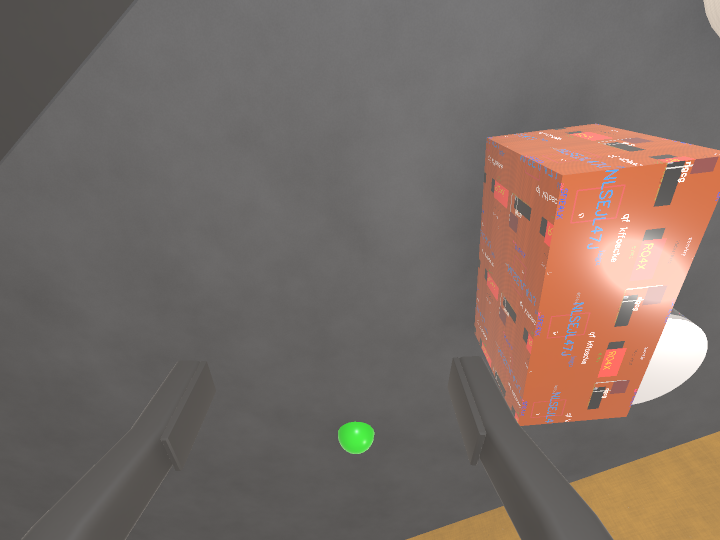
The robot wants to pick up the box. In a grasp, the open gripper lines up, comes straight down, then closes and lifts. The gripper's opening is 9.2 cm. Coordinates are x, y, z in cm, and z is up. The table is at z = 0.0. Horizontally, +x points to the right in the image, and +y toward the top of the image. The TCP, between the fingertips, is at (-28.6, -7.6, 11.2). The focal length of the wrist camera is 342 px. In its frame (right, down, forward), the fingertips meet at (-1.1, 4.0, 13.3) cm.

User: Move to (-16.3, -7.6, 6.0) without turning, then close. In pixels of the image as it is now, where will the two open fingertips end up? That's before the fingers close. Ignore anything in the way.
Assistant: (484, 296) and (659, 294)

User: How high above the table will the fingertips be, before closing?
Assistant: 6.0 cm

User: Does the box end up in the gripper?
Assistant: Yes
